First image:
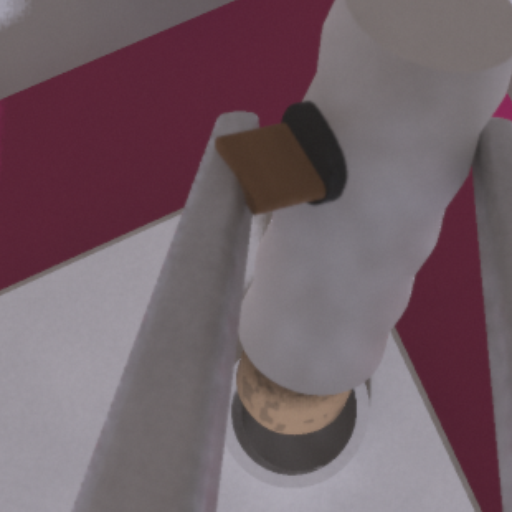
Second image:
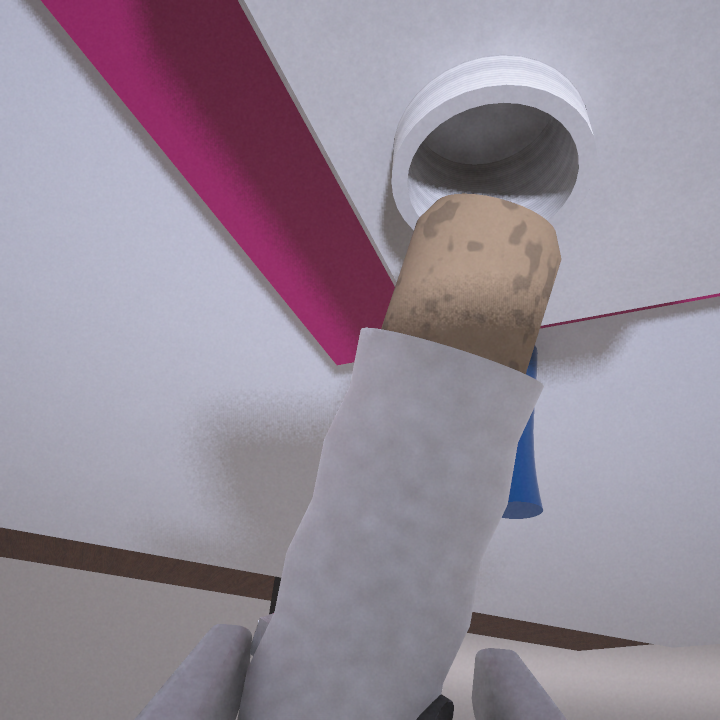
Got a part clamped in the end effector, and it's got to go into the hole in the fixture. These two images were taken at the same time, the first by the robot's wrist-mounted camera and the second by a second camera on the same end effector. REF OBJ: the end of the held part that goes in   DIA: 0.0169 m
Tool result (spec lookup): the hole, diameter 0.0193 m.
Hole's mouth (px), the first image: (294, 409)
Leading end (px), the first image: (289, 391)
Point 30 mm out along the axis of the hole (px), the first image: (282, 406)
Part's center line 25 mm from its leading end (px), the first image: (326, 293)
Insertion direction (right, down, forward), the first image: [-0.04, 0.27, 0.96]
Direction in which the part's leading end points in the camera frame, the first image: [-0.27, 0.70, 0.66]
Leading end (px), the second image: (493, 223)
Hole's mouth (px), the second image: (490, 181)
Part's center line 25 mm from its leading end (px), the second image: (426, 428)
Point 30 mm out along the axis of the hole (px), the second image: (512, 407)
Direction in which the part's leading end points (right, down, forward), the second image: [0.32, -0.95, 0.06]
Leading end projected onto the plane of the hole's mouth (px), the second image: (491, 199)
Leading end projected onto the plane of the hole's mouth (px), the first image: (290, 392)
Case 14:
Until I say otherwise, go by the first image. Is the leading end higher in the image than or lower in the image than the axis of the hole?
Higher
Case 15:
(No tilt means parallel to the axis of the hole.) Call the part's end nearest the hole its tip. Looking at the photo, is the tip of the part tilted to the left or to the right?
To the left.
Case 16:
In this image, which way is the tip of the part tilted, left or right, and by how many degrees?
Left, 14 degrees
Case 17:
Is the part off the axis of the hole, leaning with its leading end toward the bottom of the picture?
Yes
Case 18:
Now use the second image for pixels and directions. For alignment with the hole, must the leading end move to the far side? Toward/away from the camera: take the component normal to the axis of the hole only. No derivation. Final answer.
No
